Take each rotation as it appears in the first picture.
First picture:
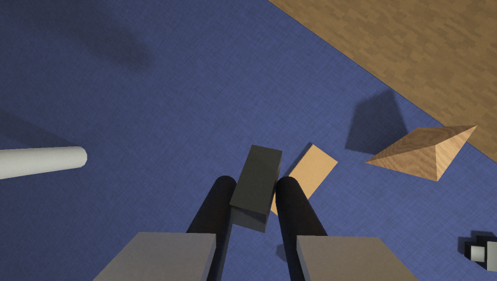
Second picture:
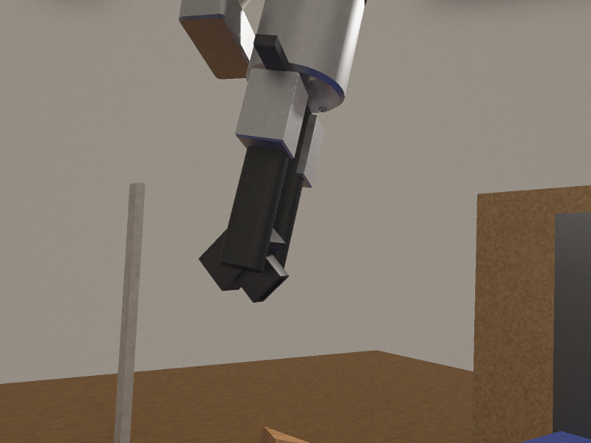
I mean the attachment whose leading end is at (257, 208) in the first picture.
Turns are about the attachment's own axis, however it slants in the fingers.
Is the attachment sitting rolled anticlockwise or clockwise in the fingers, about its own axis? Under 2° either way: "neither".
clockwise

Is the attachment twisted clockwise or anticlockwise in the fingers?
clockwise
